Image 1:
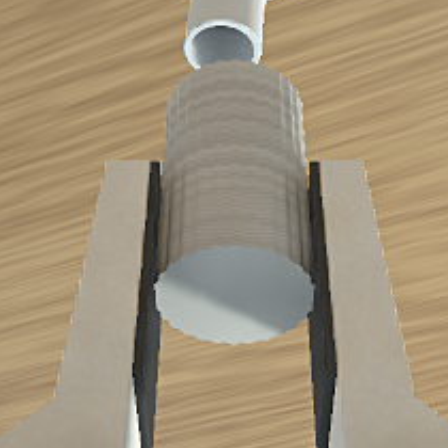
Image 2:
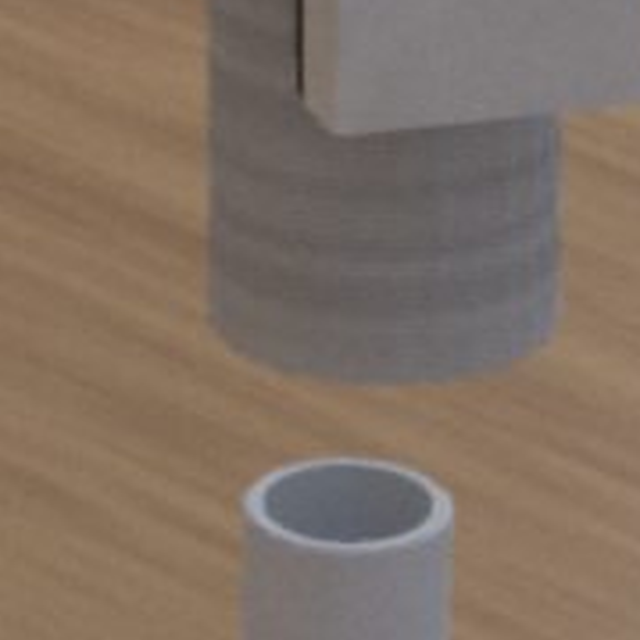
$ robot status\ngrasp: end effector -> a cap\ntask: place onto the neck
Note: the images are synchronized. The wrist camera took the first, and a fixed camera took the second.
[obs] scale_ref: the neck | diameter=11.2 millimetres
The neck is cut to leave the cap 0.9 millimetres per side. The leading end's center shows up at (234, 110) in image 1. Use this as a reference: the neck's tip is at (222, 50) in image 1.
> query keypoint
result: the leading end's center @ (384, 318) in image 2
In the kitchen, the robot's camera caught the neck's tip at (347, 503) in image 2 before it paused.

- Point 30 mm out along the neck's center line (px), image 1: (205, 213)
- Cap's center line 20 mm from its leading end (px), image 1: (234, 225)
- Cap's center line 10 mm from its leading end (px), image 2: (385, 140)
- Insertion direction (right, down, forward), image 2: [-0.03, 0.87, 0.49]
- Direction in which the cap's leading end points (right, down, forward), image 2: [-0.01, 0.90, 0.45]
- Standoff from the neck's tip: 9.5 mm
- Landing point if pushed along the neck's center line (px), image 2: (380, 479)
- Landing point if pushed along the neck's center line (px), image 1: (238, 64)
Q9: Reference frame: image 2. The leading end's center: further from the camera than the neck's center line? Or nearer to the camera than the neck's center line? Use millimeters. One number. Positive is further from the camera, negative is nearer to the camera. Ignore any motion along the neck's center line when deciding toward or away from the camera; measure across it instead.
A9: 3.0
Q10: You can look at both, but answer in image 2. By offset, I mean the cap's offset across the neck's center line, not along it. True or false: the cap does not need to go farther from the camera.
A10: True
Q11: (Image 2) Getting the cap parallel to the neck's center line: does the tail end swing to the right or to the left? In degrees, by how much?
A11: 1.1 degrees right
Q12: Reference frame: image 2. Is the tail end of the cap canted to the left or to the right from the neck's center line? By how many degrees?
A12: 1.1 degrees left
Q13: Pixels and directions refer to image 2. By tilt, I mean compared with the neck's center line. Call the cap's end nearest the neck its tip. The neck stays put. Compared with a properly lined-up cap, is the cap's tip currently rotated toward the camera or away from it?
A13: The tip is rotated 3.1° toward the camera.
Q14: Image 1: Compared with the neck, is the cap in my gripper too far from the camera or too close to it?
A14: It's too far from the camera.
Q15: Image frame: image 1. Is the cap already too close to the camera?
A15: No
